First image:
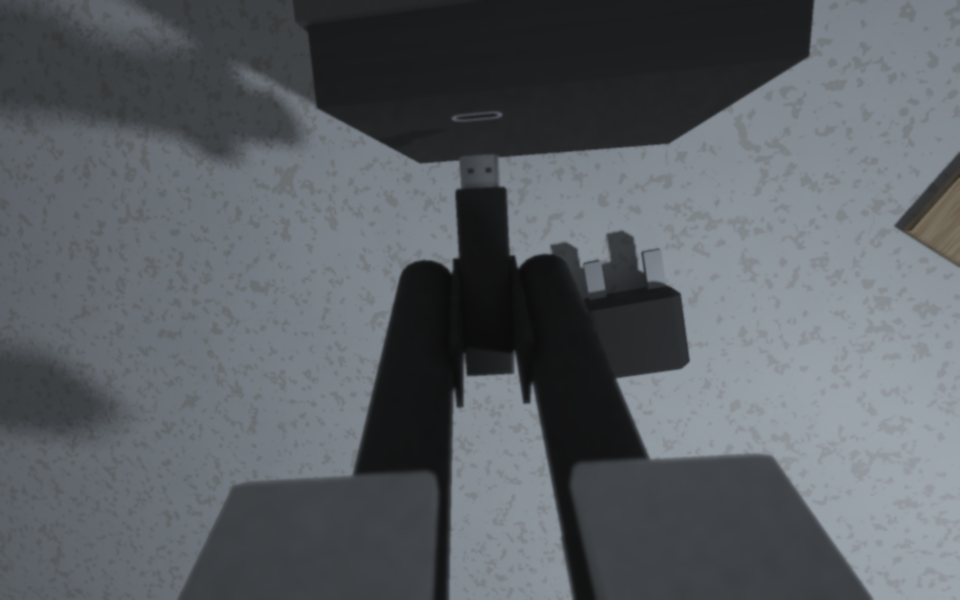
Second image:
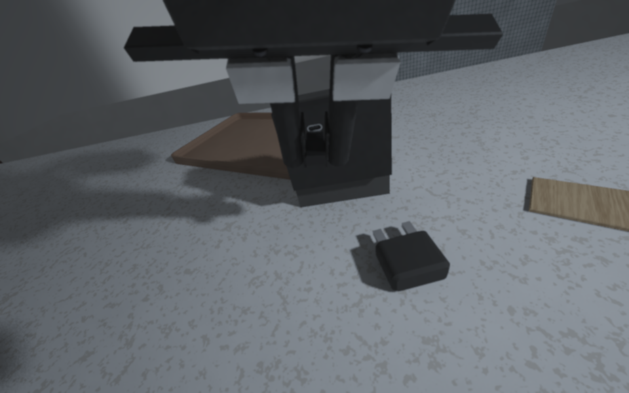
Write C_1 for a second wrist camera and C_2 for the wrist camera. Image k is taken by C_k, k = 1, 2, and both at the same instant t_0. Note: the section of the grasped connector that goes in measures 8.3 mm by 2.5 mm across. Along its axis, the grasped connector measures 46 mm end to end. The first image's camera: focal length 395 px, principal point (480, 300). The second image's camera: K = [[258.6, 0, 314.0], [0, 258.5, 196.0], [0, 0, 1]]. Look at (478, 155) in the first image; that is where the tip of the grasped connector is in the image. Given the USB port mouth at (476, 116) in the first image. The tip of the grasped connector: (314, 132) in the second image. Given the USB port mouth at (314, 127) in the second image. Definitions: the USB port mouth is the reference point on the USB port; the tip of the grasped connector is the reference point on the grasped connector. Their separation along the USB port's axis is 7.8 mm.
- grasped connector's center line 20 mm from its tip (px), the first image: (483, 251)
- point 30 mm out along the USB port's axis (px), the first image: (484, 261)
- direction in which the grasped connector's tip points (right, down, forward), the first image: [-0.05, -1.00, -0.08]
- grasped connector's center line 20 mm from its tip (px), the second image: (315, 142)
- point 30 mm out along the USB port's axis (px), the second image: (315, 147)
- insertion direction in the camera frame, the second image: [-0.01, -0.61, 0.79]
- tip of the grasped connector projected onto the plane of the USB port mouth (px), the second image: (314, 127)
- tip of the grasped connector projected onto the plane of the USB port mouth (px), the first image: (476, 116)
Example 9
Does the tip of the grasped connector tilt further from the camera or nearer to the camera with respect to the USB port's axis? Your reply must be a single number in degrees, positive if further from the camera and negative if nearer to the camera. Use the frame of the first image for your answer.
5.8
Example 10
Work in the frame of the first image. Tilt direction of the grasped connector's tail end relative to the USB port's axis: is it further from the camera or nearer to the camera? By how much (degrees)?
5.8 deg nearer
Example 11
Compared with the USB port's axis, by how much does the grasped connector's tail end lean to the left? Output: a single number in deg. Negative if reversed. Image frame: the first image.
-0.1
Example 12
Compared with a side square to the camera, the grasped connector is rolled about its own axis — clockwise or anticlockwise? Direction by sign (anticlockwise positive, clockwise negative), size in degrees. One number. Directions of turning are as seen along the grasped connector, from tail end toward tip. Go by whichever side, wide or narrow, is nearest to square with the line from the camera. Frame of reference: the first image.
-1.4
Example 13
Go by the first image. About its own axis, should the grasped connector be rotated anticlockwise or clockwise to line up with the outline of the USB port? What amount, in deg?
9.0 deg anticlockwise
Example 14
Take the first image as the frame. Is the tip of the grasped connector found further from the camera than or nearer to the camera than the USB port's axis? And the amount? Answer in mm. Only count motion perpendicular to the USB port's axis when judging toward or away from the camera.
0 mm
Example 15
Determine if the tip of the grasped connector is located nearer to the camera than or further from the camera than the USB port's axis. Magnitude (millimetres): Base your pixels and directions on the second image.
0 mm
